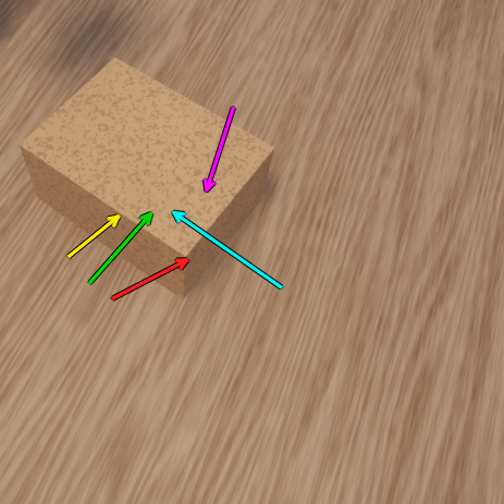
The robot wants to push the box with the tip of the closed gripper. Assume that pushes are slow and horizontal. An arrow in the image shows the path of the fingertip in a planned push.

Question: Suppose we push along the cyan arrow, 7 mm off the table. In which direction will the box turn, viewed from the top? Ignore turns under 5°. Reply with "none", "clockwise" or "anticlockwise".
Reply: none
